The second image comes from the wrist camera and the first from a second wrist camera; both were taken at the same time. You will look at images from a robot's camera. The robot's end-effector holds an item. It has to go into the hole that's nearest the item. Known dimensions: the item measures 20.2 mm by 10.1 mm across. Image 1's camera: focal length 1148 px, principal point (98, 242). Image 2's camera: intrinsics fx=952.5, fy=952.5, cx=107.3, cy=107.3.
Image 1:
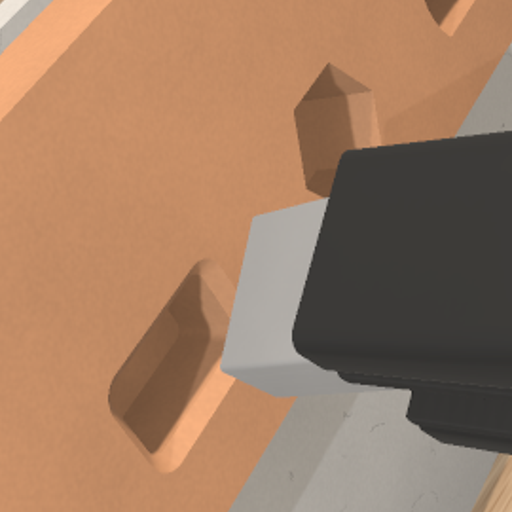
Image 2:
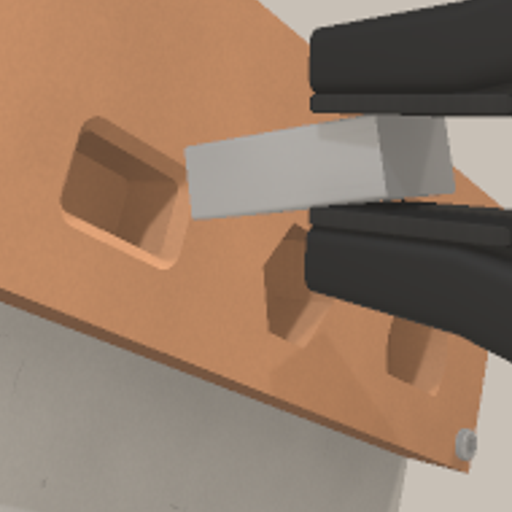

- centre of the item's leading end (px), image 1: (266, 305)
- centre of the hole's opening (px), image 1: (187, 363)
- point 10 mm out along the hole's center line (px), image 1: (246, 368)
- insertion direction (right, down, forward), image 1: [-0.66, 0.02, 0.75]
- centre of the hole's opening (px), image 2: (132, 195)
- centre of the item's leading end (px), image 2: (230, 181)
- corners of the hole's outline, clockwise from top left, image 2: (92, 126), (189, 183), (169, 259), (67, 208)
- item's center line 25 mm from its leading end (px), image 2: (394, 158)
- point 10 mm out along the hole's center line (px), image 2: (183, 198)
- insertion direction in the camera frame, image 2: [-0.69, 0.03, 0.72]
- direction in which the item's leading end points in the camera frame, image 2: [-0.74, 0.17, 0.65]
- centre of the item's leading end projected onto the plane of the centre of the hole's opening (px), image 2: (166, 179)
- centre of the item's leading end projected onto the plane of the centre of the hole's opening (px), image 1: (192, 304)
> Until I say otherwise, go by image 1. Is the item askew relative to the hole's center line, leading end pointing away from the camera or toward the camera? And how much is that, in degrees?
away, 6°
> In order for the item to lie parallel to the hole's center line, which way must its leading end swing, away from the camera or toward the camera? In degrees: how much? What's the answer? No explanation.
toward, 6°
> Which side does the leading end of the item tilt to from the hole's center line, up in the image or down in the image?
down
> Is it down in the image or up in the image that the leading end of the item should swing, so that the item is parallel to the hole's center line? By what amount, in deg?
up, 7°
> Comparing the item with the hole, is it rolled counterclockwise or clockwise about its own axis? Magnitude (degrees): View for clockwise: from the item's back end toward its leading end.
counterclockwise, 23°
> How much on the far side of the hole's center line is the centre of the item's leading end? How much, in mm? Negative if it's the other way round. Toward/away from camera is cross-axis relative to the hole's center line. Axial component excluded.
0
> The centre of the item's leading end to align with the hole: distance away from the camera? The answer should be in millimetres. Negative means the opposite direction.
0
